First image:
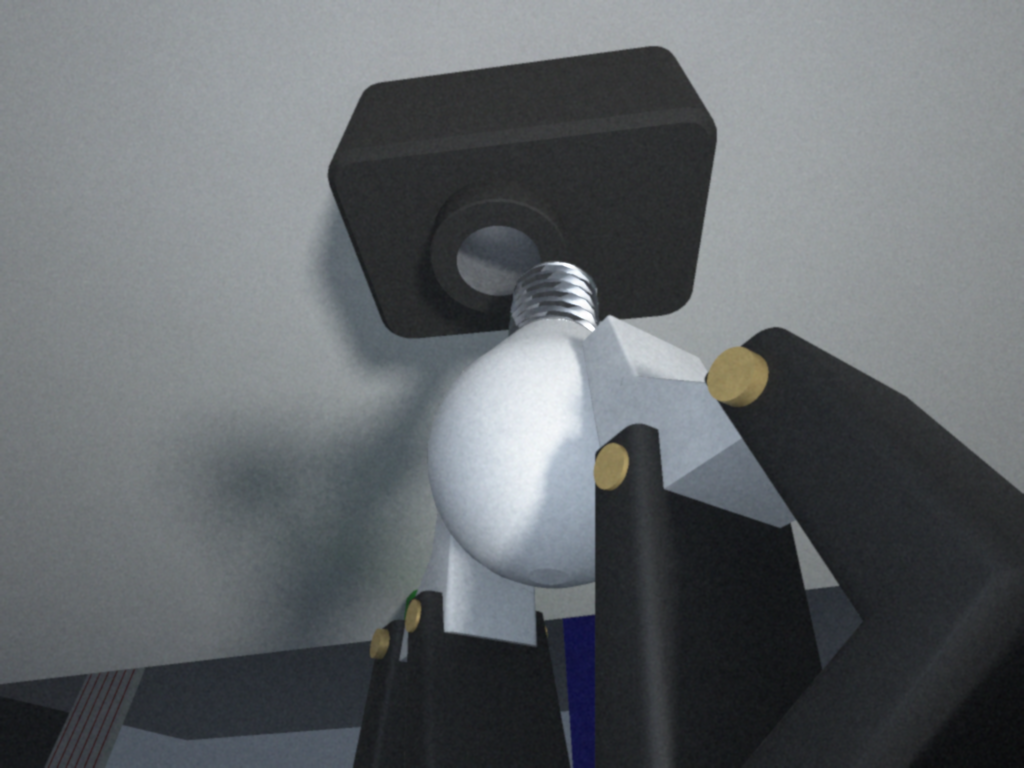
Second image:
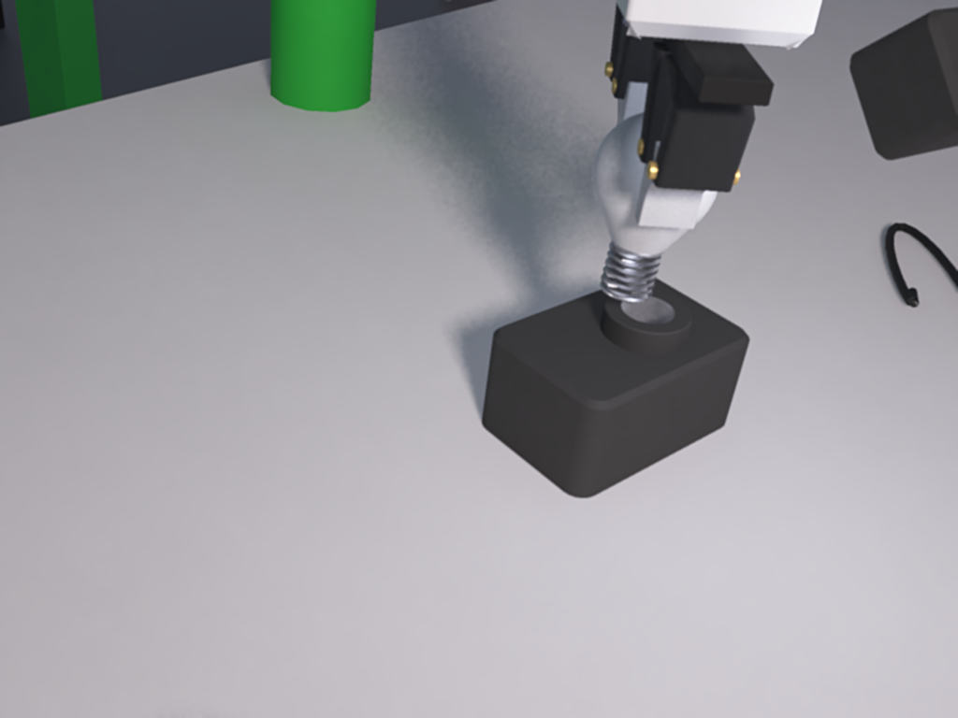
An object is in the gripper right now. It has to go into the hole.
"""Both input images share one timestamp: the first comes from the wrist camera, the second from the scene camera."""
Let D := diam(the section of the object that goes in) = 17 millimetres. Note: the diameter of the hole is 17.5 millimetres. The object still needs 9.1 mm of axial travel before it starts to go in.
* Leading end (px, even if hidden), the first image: [554, 293]
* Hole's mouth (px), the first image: [498, 262]
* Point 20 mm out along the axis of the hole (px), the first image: [497, 327]
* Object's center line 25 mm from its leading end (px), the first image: [552, 388]
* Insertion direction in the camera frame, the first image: [0.00, -0.74, 0.67]
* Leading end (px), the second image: [625, 290]
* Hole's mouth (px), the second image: [648, 309]
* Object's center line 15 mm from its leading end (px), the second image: [636, 247]
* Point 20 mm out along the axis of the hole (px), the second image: [660, 254]
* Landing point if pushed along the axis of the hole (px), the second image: [619, 315]
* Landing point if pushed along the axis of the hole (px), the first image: [552, 266]
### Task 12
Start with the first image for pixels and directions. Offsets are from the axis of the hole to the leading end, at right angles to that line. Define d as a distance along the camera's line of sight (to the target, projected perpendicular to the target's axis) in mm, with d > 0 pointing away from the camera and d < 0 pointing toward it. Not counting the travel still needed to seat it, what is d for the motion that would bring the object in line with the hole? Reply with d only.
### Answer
-2
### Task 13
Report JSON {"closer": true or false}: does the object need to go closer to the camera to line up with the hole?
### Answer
{"closer": true}
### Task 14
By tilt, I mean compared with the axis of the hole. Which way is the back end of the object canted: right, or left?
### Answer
It's canted left.
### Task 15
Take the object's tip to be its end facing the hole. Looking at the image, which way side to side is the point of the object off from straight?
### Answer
Right
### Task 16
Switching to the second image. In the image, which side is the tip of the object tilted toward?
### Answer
Left
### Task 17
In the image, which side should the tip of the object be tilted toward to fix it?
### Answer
Right
